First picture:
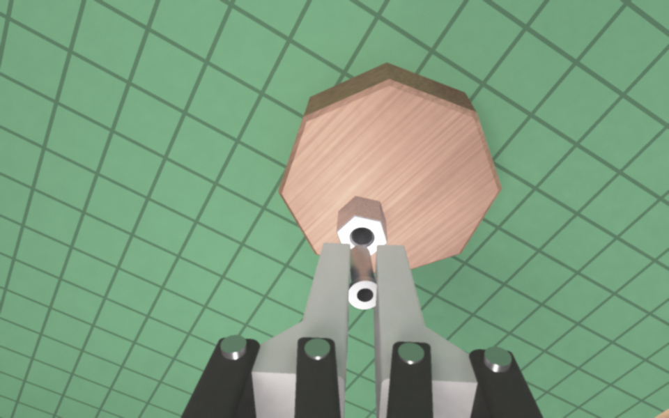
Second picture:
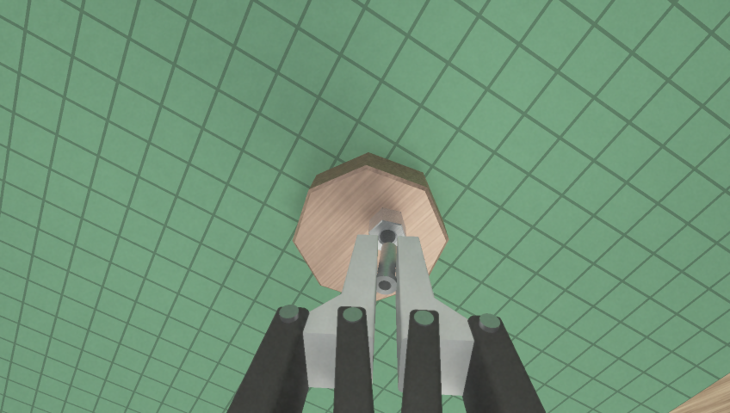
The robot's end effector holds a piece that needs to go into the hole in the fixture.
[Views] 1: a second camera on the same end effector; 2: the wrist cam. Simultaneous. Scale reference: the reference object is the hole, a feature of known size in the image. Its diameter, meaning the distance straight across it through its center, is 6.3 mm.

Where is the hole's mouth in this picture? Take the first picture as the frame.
(362, 237)

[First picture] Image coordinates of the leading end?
(359, 254)

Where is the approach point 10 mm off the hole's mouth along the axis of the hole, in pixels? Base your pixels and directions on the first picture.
(361, 258)

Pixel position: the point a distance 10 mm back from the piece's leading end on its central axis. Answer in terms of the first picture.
(362, 273)

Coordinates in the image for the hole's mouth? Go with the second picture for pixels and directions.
(387, 237)

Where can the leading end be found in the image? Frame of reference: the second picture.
(389, 248)

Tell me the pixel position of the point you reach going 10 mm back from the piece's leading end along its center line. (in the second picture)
(387, 266)

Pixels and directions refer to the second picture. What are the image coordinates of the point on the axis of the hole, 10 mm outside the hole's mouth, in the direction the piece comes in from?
(387, 251)

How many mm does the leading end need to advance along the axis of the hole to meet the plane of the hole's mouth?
8.3 mm

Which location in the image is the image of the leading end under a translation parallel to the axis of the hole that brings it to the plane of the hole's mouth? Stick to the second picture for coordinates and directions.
(389, 237)

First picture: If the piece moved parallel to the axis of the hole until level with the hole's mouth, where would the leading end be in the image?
(359, 237)

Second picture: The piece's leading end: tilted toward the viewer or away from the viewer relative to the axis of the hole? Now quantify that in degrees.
Toward, 6°

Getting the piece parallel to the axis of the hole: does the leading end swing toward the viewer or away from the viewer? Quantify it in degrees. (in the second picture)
Away, 6°

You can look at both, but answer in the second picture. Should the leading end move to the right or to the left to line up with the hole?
Left

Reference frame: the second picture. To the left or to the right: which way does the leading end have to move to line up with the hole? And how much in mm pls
Left, 0.6 mm

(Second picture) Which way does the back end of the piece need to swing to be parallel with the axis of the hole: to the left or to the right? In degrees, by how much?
Right, 4°
